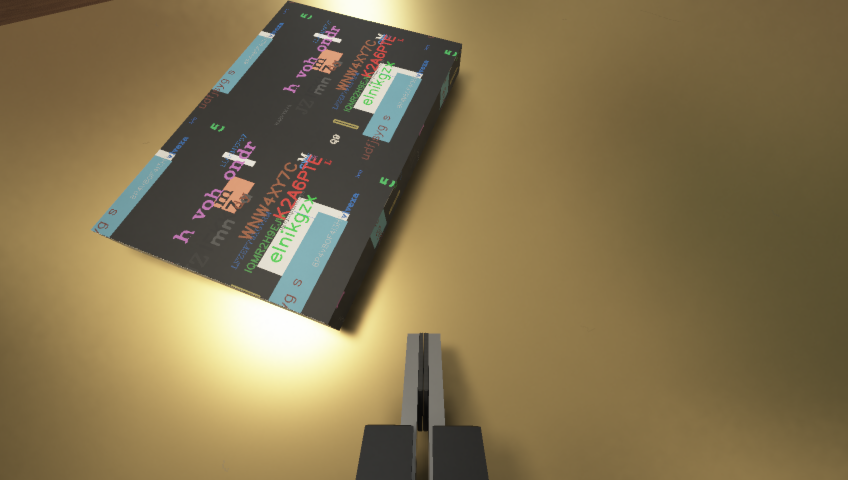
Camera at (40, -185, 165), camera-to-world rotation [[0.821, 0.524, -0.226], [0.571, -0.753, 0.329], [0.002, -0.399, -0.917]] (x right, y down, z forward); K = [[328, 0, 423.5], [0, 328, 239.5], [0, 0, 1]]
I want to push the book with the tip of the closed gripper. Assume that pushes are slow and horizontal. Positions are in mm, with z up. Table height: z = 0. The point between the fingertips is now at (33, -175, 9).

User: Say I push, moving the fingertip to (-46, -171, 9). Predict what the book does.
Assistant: It slides, and turns clockwise by about 15° (seen from above).

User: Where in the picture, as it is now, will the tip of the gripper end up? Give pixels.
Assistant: (299, 253)

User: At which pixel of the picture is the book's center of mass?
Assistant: (309, 136)

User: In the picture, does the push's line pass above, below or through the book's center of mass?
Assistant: Below it
